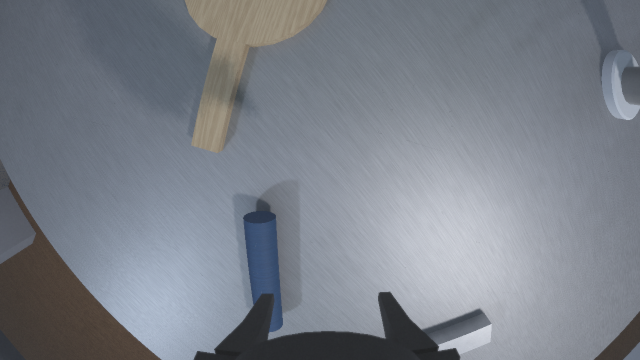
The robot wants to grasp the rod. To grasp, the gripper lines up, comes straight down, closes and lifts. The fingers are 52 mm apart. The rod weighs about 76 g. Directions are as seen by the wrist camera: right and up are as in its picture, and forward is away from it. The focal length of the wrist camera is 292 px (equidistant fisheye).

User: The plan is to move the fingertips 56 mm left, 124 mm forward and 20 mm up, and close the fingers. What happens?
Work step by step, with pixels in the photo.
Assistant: Open fingertips: [234, 221] and [290, 221]
Their height above the table: 9 mm
Way in: clear.
The fingers overlap it by 20 mm from their tips.
Width at the pads: 28 mm
Once gripped, the pads press on it head-on.
Weight: about 76 g
Center of mass: [264, 276], 56 mm horizontally from the middle of where it's gripped
The pads can hold that.
Answer: It's held firmly, and lifts cleanly.

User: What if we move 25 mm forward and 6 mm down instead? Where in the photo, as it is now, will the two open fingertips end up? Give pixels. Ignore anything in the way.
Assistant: [280, 290] and [369, 289]

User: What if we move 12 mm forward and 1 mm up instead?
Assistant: [277, 286] and [374, 284]

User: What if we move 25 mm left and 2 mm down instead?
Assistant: [226, 297] and [327, 300]

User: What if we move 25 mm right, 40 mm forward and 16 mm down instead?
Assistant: [322, 297] and [402, 293]
